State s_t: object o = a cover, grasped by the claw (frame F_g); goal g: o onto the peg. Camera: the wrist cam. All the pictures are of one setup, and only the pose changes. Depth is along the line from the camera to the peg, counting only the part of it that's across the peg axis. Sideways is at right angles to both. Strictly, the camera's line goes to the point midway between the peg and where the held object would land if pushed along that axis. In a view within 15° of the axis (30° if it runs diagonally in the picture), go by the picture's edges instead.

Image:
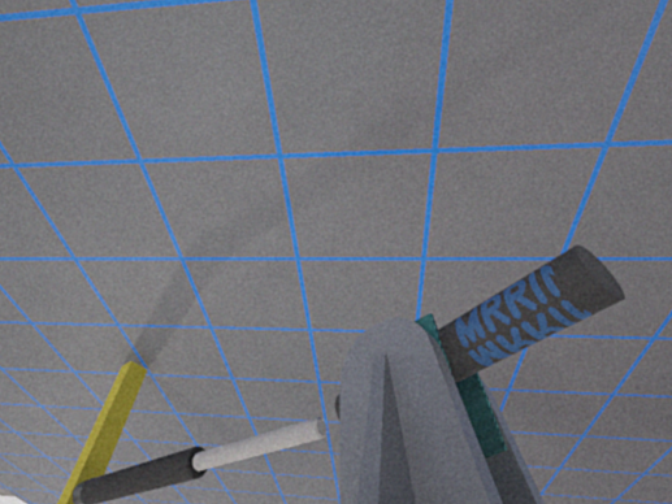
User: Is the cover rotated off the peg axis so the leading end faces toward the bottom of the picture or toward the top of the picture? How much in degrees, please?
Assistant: 8° down

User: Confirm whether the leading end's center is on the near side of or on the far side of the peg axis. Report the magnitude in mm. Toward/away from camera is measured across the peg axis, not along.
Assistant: 1.2 mm to the near side

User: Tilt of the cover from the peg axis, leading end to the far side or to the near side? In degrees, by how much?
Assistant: 12° to the far side

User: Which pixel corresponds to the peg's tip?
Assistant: (322, 427)

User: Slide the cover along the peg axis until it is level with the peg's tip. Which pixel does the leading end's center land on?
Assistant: (317, 419)

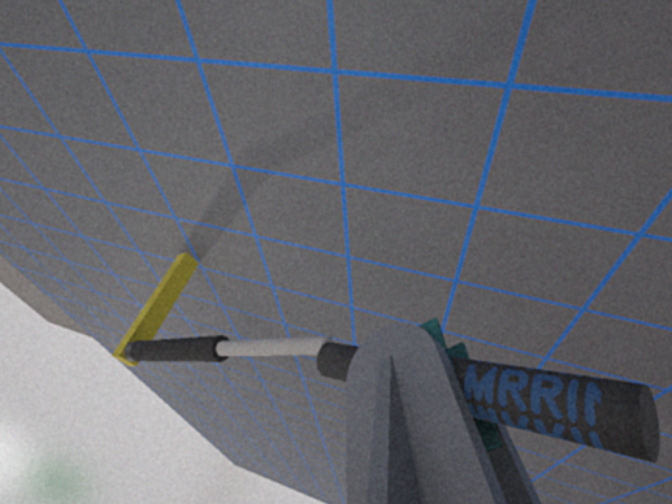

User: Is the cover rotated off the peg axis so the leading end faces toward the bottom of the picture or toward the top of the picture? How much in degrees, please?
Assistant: 7° up

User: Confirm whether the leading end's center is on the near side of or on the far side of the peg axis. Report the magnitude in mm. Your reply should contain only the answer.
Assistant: 1.6 mm to the near side

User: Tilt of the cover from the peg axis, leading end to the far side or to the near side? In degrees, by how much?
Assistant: 2° to the far side

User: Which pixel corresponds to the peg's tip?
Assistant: (329, 345)

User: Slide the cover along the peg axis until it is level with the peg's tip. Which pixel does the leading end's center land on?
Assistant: (326, 359)

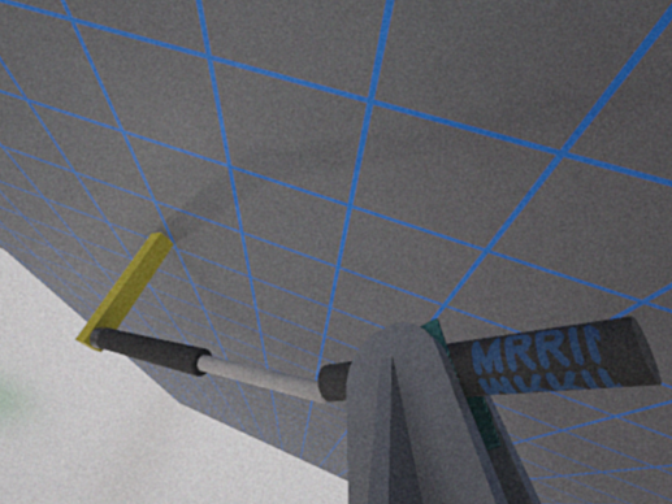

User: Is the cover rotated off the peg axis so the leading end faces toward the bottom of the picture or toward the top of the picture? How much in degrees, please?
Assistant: 13° down

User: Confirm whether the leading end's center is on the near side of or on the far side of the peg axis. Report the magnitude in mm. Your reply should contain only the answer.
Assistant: 2.6 mm to the near side

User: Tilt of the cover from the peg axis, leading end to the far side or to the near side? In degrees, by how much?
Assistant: 8° to the far side

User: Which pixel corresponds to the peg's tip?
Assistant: (328, 393)

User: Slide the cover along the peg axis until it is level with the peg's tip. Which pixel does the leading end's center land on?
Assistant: (324, 382)

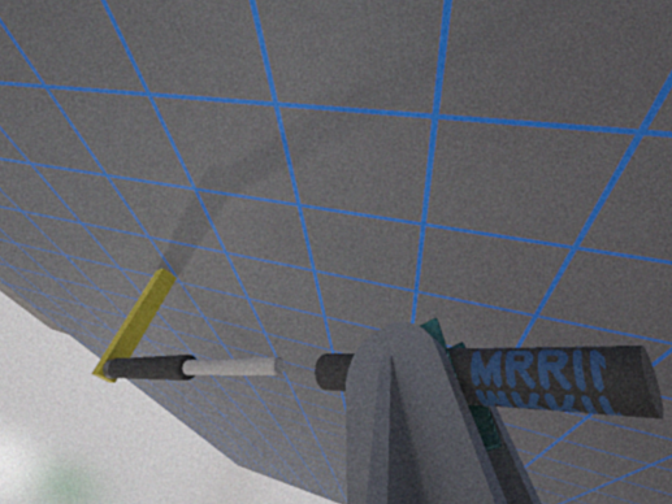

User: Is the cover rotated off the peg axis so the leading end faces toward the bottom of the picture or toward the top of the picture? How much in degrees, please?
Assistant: 1° up

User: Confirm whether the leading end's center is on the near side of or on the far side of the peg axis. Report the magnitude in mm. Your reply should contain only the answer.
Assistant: 1.7 mm to the far side

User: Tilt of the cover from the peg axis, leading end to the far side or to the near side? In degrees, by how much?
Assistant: 2° to the near side

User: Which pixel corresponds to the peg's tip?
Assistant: (279, 366)

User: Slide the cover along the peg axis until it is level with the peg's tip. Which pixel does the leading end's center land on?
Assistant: (283, 371)

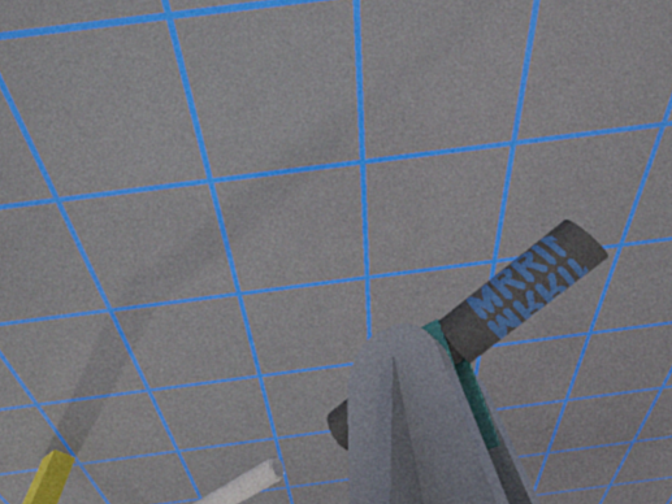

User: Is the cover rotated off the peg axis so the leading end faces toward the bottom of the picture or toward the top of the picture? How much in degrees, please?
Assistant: 7° down

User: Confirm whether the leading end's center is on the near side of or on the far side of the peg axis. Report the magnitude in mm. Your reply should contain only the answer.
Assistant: 2.3 mm to the far side

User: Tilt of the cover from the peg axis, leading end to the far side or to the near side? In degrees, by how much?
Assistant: 5° to the near side

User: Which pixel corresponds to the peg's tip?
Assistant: (278, 467)

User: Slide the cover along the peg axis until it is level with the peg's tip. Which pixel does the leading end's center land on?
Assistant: (282, 464)

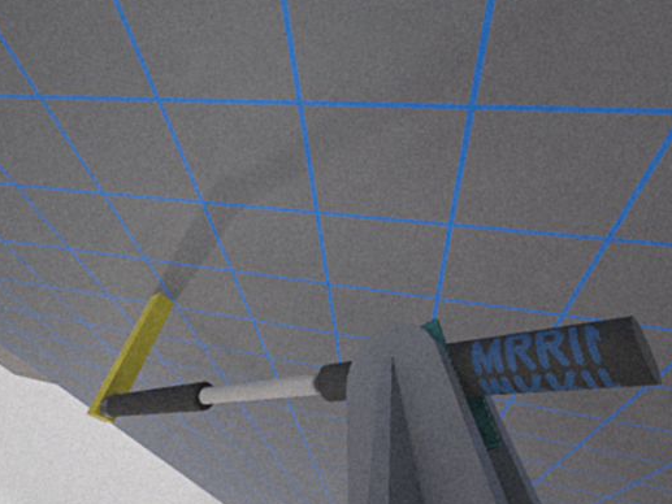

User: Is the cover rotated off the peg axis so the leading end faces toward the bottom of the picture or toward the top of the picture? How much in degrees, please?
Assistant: 0°

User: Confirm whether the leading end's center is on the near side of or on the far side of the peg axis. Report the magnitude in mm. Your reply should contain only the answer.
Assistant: 0.0 mm

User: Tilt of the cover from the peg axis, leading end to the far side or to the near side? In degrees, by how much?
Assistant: 0°

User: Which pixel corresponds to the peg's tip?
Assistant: (318, 383)

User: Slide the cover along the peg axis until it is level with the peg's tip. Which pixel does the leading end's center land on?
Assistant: (318, 383)

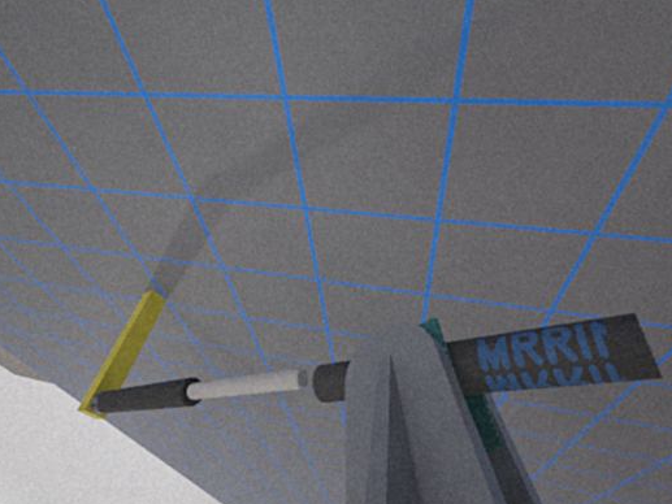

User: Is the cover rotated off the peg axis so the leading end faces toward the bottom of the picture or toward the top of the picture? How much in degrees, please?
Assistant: 0°

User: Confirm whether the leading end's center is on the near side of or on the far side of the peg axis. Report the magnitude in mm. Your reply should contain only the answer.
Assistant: 0.5 mm to the far side

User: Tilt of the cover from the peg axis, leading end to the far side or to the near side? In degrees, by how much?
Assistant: 6° to the near side

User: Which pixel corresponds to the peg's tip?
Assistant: (302, 378)

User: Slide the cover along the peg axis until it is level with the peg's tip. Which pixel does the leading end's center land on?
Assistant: (304, 385)

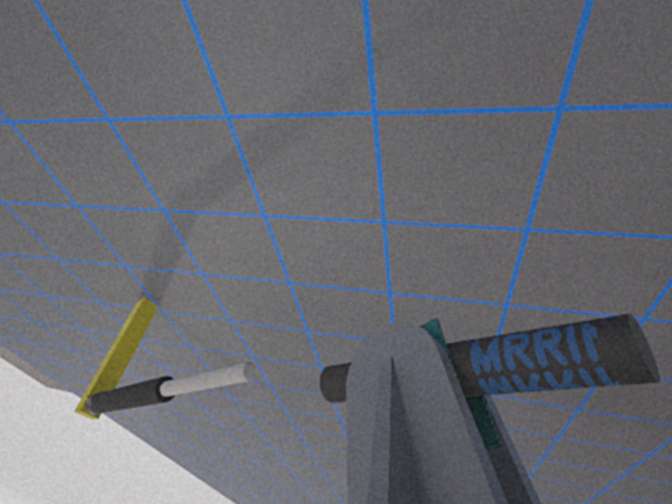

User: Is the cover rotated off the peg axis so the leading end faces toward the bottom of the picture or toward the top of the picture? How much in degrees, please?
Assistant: 1° up

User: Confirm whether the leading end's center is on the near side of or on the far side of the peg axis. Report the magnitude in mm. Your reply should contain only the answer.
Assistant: 8.6 mm to the far side

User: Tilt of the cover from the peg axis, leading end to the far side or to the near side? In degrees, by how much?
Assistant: 2° to the near side

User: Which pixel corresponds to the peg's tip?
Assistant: (249, 371)

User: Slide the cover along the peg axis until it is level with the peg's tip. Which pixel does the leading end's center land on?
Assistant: (274, 392)
